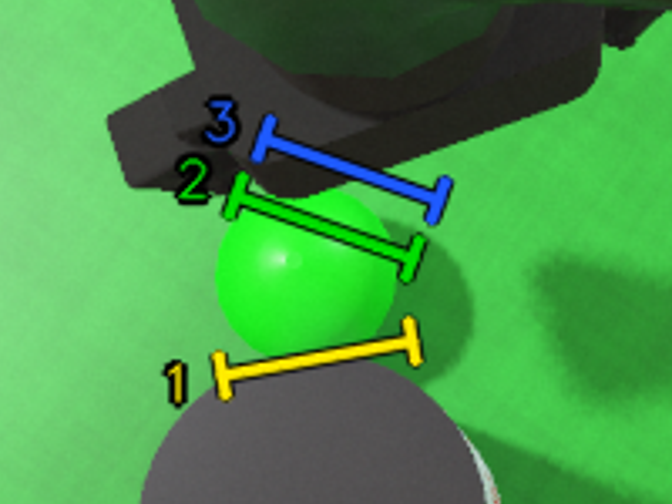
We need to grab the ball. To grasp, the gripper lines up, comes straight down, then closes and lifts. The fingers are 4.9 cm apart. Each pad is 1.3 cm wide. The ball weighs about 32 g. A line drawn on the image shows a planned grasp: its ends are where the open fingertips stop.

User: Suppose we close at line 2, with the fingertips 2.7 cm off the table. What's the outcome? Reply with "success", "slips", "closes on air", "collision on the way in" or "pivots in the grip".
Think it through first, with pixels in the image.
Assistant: Open fingertips: [236, 195] and [412, 258]
Way in: clear.
The fingers overlap it by 1.9 cm from their tips.
Width at the pads: 4.3 cm
Once gripped, the pads press on it about 20° from head-on.
Weight: about 32 g
Center of mass: [306, 274], 1.3 cm horizontally from the middle of where it's gripped
The pads can hold that.
Answer: success
